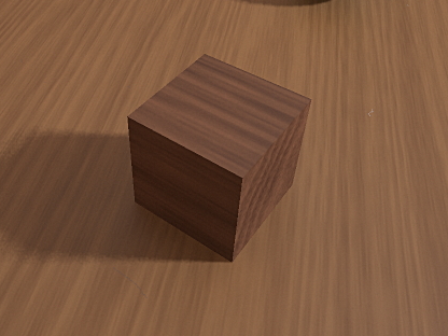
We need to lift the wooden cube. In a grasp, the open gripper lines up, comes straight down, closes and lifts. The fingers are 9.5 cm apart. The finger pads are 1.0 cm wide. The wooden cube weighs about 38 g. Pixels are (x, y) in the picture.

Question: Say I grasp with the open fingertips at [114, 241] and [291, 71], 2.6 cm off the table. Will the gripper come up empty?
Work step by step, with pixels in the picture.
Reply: Way in: clear.
The fingers overlap it by 1.4 cm from their tips.
Width at the pads: 3.9 cm
Once gripped, the pads press on it head-on.
Weight: about 38 g
Center of mass: [217, 153], 0.1 cm horizontally from the middle of where it's gripped
The pads can hold that.
Answer: No.
